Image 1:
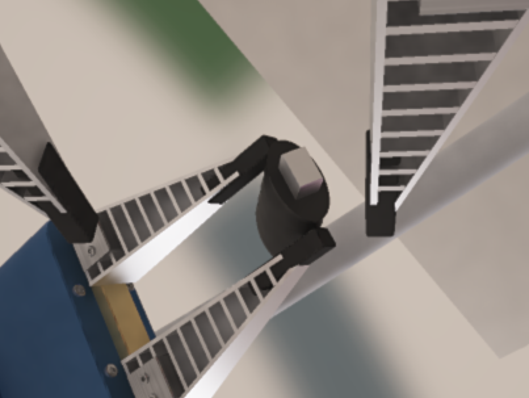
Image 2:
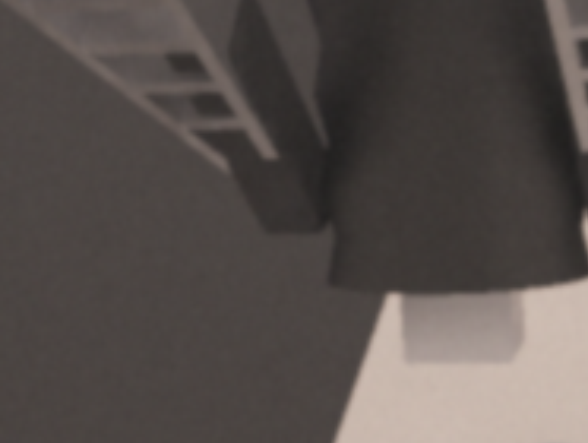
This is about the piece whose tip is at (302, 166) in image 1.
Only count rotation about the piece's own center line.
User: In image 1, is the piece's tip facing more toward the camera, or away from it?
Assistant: toward
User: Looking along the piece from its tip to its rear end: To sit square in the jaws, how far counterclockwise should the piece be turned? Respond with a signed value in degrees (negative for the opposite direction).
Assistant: 1
